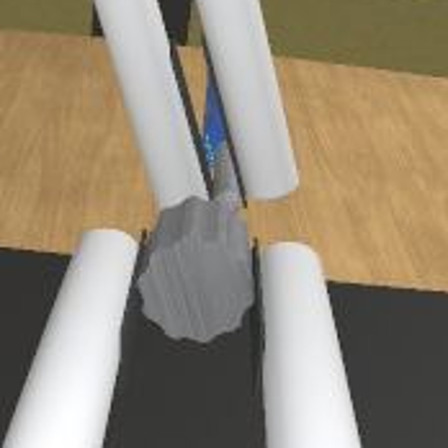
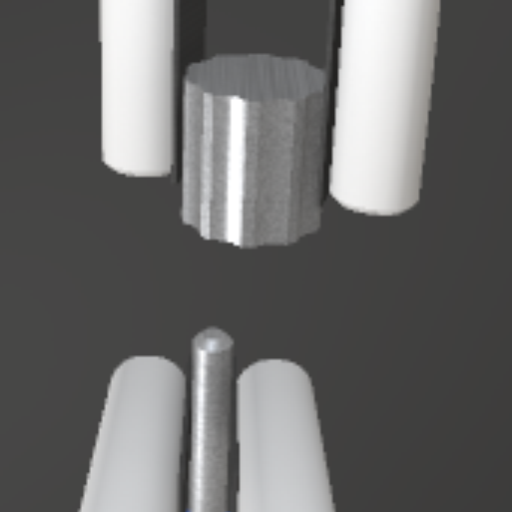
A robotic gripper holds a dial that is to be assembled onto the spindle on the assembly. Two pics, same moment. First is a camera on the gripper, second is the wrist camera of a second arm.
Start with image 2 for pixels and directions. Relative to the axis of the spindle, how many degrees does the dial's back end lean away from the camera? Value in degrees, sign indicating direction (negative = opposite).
-1
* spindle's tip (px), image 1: [226, 207]
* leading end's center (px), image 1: [199, 245]
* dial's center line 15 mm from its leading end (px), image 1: [197, 275]
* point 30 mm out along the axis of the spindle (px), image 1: [226, 263]
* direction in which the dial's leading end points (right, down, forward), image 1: [0.00, -0.34, 0.94]
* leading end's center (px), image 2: [251, 214]
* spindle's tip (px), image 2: [213, 333]
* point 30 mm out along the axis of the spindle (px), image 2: [218, 157]
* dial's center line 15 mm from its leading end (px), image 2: [256, 119]
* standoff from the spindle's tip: 21.7 mm
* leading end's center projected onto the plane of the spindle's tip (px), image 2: [245, 339]
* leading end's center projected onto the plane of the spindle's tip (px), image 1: [202, 206]
